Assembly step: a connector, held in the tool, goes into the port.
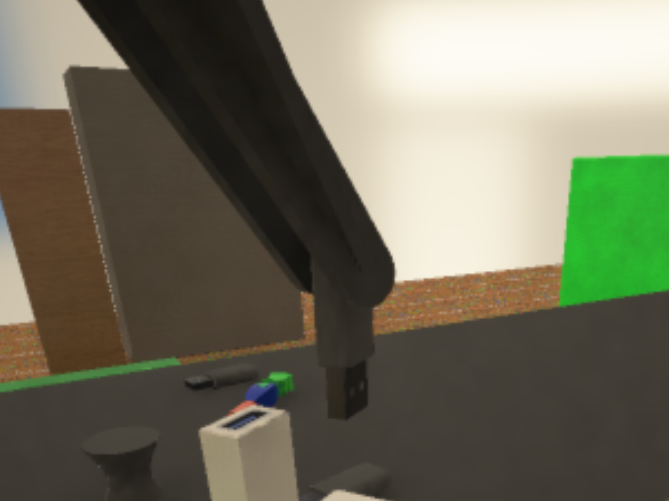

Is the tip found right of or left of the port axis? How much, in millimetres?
right, 24.0 mm
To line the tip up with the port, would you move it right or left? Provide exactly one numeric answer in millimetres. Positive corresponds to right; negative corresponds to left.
-24.0
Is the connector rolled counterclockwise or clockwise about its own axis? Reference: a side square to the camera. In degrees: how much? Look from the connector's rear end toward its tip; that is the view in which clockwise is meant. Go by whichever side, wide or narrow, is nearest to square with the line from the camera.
clockwise, 26°
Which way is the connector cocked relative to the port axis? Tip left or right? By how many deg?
left, 1°
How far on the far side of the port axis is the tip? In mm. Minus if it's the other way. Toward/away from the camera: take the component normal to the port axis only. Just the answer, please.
-14.5
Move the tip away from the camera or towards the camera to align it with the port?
away
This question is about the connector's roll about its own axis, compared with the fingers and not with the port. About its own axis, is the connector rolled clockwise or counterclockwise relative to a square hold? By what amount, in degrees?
counterclockwise, 28°
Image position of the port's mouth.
(245, 419)
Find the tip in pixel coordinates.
(348, 412)
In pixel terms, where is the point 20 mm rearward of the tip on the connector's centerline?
(345, 322)
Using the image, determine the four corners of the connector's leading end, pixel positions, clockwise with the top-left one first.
(327, 419), (351, 404), (368, 406), (346, 421)
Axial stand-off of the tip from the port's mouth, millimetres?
5.0 mm
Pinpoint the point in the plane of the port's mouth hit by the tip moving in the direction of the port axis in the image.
(350, 433)
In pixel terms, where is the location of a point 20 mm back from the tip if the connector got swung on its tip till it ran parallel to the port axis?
(343, 323)
